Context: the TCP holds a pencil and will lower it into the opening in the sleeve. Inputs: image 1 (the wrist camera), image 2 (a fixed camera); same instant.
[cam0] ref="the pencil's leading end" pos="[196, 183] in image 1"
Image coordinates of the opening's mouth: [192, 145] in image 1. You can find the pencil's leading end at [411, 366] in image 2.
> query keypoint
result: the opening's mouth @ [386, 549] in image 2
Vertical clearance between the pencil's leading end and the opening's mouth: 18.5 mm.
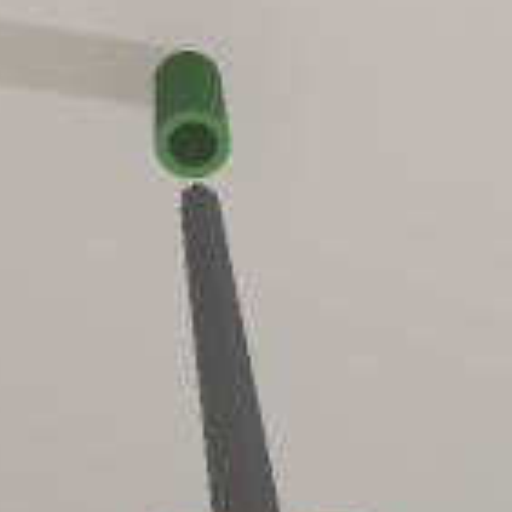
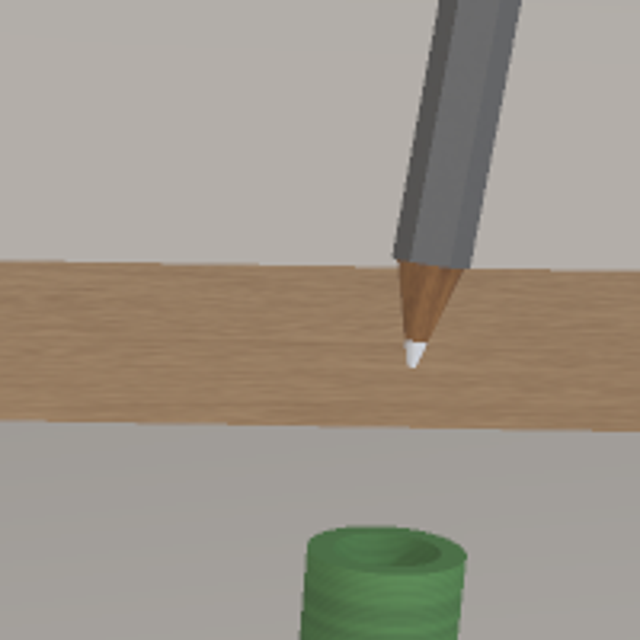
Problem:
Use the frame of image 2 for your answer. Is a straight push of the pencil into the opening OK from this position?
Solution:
No. Tilt the pencil's tail end 5° left and 9° closer to the camera, pivoting on its leading end. Move the pencil 1.5 mm closer to the camera. Then push it straight in.
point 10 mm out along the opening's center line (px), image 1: [194, 169]
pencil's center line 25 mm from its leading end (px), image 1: [203, 234]
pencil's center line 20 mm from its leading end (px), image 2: [450, 160]
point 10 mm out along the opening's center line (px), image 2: [395, 454]
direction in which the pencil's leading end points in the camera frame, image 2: [-0.13, 0.95, 0.29]
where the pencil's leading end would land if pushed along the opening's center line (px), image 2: [393, 545]
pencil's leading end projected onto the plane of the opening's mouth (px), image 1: [192, 138]
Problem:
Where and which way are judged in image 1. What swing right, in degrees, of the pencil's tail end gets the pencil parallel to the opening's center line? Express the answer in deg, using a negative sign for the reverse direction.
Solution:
-1
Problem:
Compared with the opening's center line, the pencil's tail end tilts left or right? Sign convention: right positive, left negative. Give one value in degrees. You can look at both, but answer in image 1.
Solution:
1
